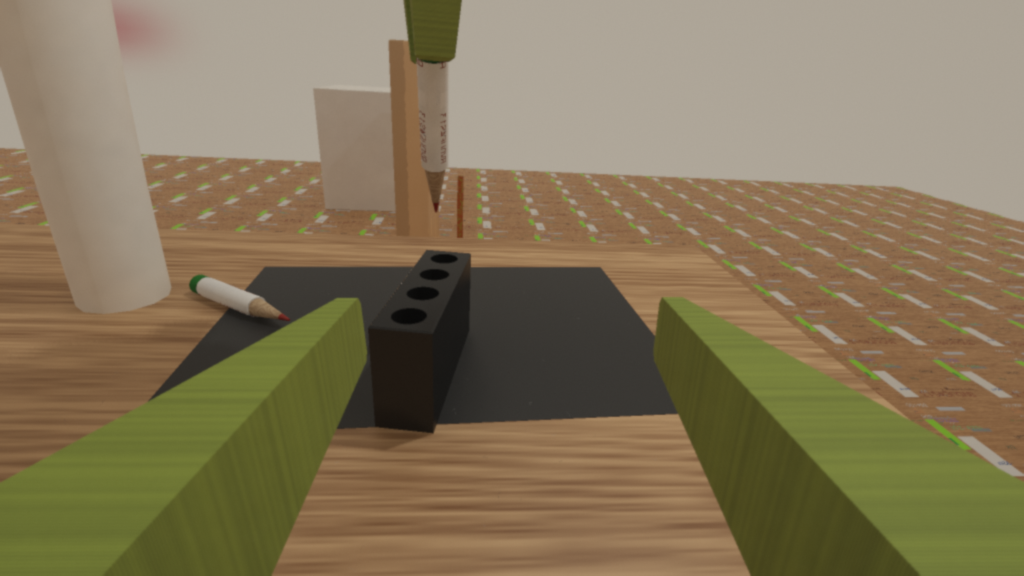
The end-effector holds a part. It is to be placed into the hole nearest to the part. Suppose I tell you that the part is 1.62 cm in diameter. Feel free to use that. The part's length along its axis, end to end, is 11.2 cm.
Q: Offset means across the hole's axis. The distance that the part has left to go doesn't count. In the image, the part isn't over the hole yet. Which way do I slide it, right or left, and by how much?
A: Right, 5.3 mm
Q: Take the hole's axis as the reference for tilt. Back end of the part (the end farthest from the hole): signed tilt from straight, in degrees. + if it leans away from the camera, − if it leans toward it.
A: -24°
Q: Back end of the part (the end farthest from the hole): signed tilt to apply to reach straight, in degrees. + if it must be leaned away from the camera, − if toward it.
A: 24°
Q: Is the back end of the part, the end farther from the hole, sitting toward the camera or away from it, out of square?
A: Toward the camera
